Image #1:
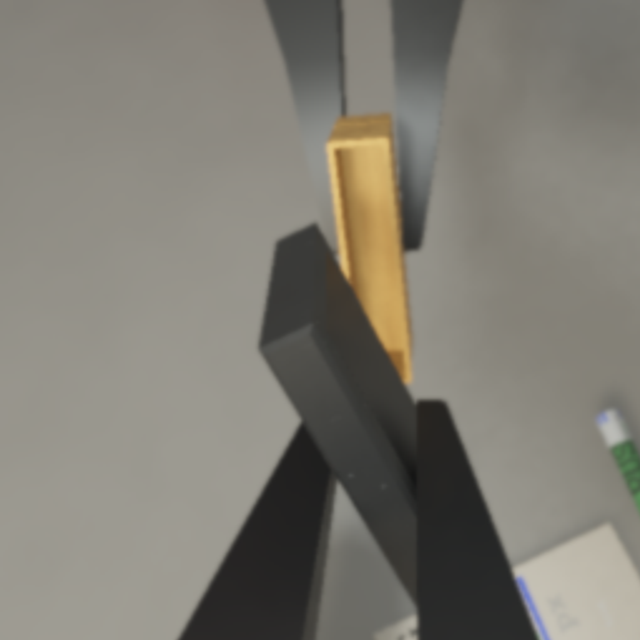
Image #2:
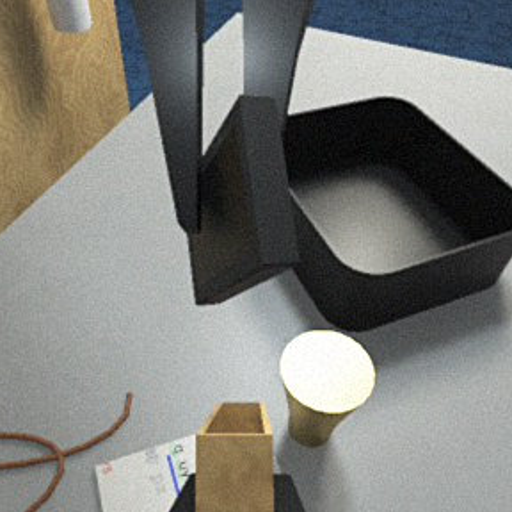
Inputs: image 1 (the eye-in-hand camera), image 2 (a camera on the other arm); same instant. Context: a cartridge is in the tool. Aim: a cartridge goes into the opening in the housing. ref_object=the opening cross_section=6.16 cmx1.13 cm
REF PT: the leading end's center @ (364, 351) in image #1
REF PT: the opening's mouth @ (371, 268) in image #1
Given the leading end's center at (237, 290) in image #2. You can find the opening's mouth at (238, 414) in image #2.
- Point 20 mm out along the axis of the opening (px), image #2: (238, 331)
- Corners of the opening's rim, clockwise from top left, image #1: (333, 147), (382, 143), (406, 378), (361, 380)
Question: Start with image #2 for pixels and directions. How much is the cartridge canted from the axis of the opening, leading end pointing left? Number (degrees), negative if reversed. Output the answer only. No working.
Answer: -7
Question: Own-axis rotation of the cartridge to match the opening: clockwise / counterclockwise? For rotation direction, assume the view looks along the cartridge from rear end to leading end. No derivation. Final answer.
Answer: Clockwise
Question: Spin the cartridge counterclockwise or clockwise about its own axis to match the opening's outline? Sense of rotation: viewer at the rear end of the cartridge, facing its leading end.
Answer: Clockwise
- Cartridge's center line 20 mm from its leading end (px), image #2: (227, 215)
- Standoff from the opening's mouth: 30.8 mm
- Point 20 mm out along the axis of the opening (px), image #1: (365, 312)
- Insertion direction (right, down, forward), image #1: [0.05, -0.29, 0.96]
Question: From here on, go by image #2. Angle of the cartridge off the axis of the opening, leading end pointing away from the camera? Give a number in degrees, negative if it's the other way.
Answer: 0
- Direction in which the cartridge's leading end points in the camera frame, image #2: [0.13, 0.98, -0.14]
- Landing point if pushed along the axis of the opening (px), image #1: (373, 278)
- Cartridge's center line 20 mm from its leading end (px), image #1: (370, 416)
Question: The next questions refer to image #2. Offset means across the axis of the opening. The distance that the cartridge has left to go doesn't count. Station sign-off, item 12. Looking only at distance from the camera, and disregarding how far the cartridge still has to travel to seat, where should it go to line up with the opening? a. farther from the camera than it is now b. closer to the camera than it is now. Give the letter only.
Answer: b
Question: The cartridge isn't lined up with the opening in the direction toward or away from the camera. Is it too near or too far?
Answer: Too far
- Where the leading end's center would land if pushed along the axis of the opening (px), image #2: (238, 412)
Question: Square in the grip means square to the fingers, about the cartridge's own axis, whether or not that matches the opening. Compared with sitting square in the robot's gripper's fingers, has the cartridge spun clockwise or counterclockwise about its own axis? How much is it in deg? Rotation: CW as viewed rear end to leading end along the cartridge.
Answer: 25° counterclockwise
